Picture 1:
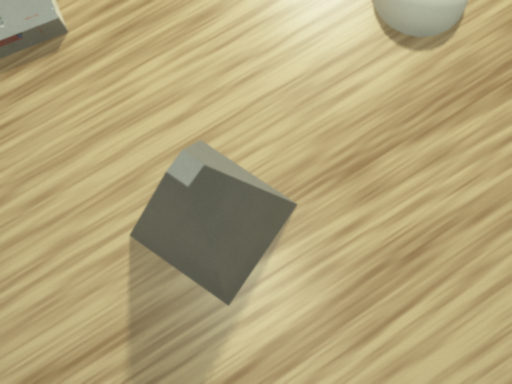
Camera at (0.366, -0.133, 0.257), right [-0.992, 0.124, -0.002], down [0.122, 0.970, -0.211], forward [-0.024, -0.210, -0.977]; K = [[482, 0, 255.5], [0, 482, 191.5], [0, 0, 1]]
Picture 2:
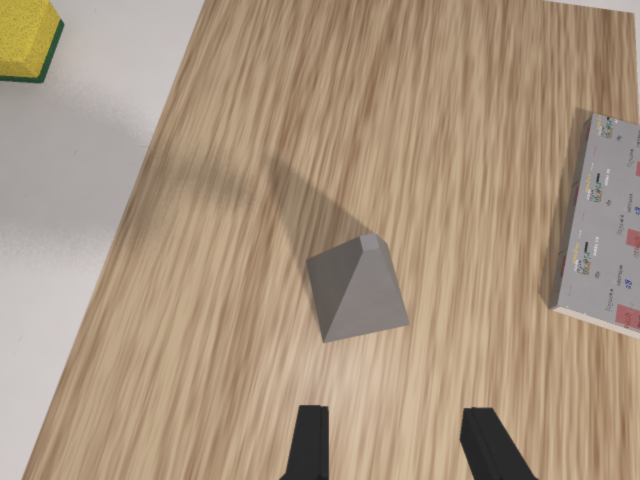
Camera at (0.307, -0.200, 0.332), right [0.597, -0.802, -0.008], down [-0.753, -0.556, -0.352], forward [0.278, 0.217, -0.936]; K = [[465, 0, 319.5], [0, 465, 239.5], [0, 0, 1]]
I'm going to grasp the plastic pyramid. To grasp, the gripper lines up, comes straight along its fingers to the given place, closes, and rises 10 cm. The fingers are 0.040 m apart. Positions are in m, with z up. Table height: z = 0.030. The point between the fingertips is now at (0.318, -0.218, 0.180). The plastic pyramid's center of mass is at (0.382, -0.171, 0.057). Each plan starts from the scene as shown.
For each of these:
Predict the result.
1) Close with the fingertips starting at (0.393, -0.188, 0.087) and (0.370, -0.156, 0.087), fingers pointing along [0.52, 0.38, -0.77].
It's held firmly, and lifts cleanly.
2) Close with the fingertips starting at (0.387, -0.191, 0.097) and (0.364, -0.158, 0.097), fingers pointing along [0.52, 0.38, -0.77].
It's held firmly, and lifts cleanly.
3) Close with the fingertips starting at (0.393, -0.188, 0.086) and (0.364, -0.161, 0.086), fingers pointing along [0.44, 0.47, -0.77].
It's held firmly, and lifts cleanly.
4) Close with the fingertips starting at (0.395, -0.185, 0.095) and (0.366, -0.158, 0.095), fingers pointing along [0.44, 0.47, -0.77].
It's held firmly, and lifts cleanly.
